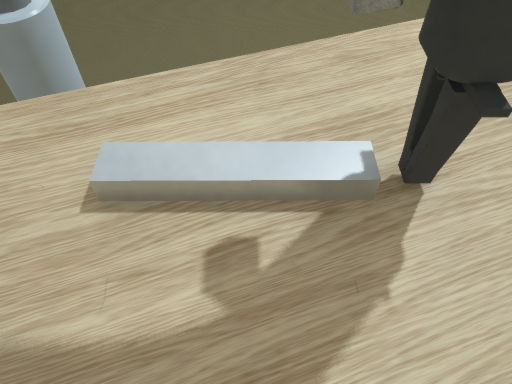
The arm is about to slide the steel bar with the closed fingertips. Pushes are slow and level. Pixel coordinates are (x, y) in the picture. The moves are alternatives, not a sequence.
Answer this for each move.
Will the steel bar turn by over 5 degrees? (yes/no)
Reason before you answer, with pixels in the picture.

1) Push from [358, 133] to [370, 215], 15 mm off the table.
Center of mass: [236, 170]
Looking along the push, its line passes 96 mm left of the center of mass.
Pushing on the left turns it clockwise.
Answer: yes

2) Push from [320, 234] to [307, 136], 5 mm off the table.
Center of mass: [236, 170]
Looking along the push, its line passes 59 mm right of the center of mass.
Pushing on the right turns it counterclockwise.
Answer: yes

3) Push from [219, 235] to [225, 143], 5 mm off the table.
Center of mass: [236, 170]
Looking along the push, its line passes 10 mm left of the center of mass.
Pushing on the left turns it clockwise.
Answer: yes

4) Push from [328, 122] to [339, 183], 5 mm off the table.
Center of mass: [236, 170]
Looking along the push, its line passes 80 mm left of the center of mass.
Pushing on the left turns it clockwise.
Answer: yes

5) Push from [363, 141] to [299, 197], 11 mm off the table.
Center of mass: [236, 170]
Looking along the push, its line passes 51 mm left of the center of mass.
Pushing on the left turns it clockwise.
Answer: yes
